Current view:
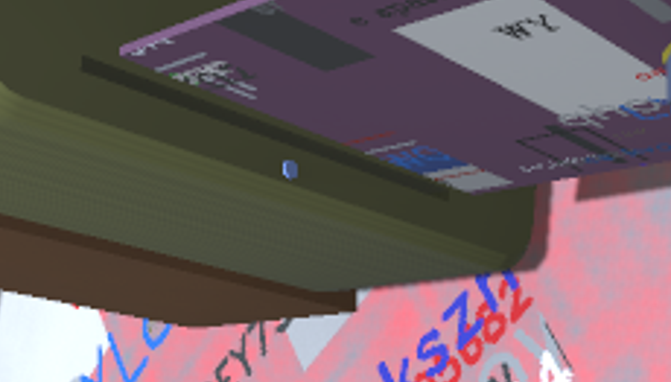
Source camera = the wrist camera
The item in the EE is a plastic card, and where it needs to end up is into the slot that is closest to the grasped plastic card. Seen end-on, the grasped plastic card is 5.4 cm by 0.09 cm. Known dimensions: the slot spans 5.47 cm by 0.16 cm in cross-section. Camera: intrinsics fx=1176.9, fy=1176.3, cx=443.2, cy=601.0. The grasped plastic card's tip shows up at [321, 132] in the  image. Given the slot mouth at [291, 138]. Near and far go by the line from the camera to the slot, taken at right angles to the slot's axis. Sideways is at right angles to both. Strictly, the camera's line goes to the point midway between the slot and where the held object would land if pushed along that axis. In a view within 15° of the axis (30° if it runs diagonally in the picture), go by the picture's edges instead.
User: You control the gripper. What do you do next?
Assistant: It's lined up and straight, so push it straight in.

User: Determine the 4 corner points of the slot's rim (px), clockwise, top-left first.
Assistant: [87, 56], [446, 188], [445, 201], [87, 73]

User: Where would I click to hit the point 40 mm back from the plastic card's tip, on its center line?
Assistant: [608, 61]

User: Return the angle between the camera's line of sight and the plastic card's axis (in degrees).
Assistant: 44 degrees

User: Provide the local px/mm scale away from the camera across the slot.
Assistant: 6.4

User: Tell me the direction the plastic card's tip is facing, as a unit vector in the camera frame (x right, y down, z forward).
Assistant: [-0.74, -0.10, 0.66]

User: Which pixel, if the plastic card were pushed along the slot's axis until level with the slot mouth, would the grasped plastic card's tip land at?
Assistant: [293, 139]

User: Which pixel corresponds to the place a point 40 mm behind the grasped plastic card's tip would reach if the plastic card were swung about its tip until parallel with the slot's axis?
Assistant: [601, 57]

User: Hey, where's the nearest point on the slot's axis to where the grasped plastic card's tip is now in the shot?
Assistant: [319, 131]

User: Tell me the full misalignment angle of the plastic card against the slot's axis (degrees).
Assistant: 2 degrees
